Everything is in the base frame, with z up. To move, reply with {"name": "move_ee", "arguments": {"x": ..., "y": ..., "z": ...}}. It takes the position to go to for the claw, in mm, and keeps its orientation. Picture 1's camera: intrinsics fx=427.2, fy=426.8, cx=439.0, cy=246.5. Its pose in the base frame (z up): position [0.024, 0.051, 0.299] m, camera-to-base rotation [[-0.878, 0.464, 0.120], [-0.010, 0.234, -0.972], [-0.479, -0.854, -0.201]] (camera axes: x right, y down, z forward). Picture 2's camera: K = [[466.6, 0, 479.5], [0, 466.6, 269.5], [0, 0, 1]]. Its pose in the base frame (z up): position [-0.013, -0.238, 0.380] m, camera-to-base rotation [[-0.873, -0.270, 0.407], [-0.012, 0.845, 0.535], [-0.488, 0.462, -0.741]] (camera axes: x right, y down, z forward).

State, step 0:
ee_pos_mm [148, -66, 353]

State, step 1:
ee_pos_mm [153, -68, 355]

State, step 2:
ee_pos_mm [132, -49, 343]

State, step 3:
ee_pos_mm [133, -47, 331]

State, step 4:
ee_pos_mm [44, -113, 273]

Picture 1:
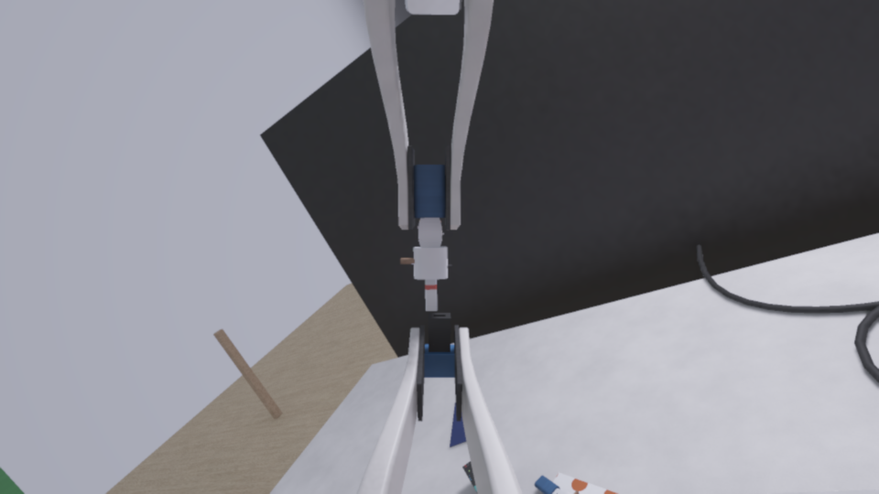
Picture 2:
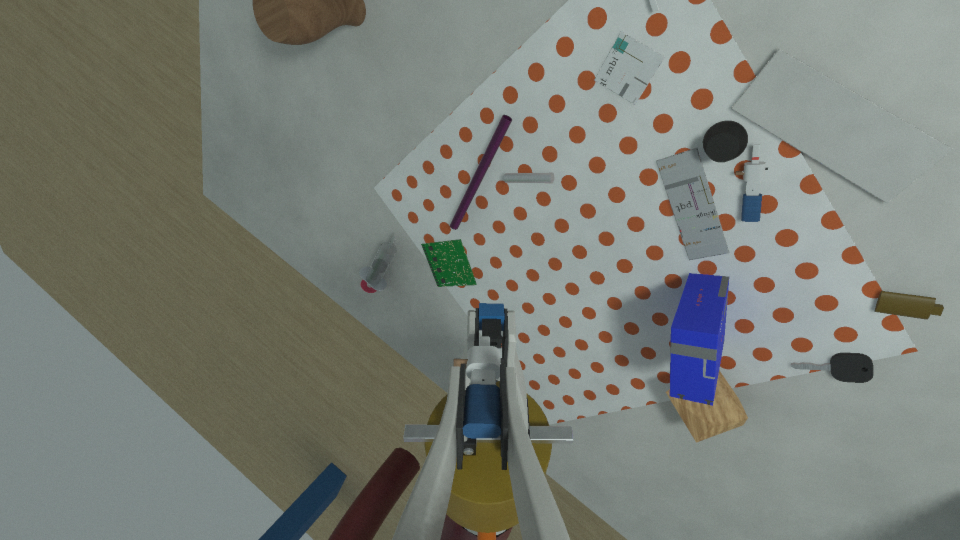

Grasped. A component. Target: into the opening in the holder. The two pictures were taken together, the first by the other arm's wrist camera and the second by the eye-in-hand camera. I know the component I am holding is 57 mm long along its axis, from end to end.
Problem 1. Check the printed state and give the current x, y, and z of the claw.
[44, -113, 273]

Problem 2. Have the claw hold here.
{"name": "move_ee", "arguments": {"x": 44, "y": -113, "z": 273}}

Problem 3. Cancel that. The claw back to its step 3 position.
{"name": "move_ee", "arguments": {"x": 133, "y": -47, "z": 331}}
